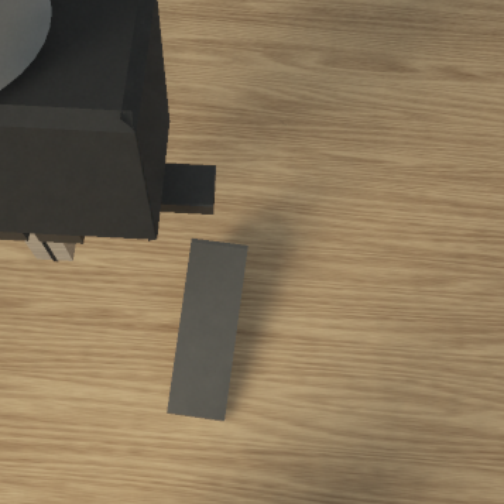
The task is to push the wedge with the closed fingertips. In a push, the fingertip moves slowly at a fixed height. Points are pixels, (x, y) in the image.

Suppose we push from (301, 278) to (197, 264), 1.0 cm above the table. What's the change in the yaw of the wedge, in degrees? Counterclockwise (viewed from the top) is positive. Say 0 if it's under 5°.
39
